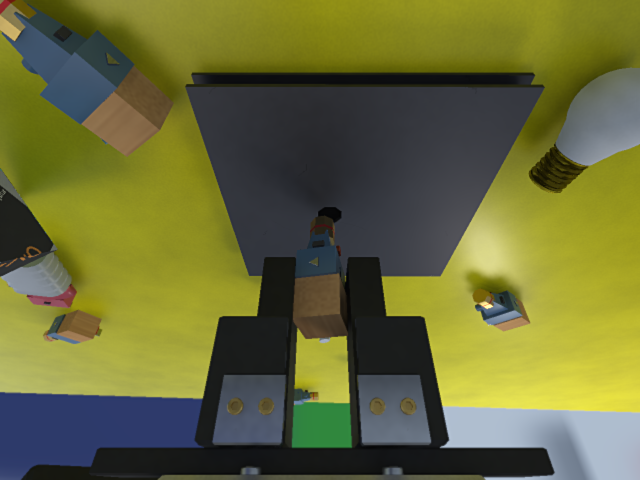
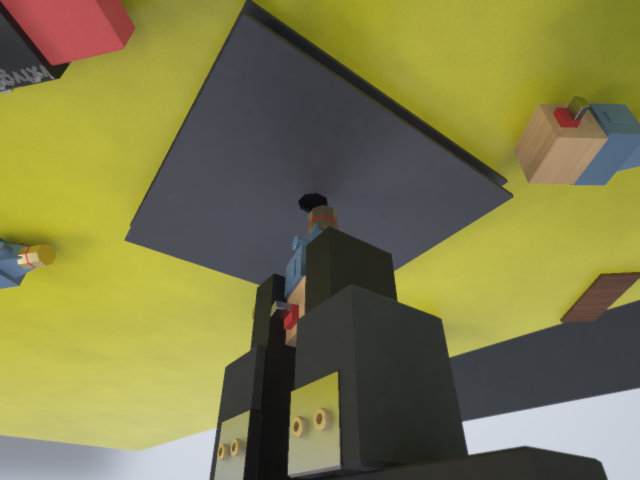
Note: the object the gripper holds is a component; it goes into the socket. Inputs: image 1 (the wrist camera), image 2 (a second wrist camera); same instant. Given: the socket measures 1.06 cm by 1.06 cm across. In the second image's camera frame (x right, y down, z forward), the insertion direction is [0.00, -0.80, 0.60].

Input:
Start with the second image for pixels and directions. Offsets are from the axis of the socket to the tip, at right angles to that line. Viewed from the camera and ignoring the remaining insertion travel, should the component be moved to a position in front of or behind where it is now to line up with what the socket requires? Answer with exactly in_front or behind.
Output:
behind
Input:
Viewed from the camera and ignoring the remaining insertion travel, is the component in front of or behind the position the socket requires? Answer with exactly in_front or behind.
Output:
in_front
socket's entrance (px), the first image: [329, 215]
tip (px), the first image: [322, 223]
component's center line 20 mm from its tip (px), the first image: [322, 261]
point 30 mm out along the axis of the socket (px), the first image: [330, 272]
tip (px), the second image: [322, 214]
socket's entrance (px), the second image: [313, 203]
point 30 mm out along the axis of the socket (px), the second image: [312, 272]
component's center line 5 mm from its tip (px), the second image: [323, 225]
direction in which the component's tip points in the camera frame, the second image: [-0.01, -0.80, 0.60]
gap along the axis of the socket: 6.5 mm
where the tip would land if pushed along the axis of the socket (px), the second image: [322, 201]
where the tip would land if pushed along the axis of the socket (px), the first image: [322, 212]
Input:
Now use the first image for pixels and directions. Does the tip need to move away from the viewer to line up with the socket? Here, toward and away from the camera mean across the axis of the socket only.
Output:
yes
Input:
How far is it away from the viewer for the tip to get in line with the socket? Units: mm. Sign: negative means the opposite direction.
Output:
2.1
